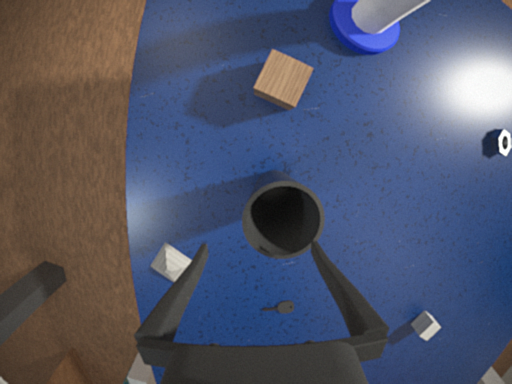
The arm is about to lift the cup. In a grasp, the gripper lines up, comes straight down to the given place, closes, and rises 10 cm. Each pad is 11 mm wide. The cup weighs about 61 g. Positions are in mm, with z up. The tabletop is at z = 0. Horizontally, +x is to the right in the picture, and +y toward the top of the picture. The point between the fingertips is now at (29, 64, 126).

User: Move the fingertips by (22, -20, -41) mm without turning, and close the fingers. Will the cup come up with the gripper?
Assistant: No

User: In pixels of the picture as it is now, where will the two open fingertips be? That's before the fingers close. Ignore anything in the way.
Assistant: (242, 249) and (323, 246)
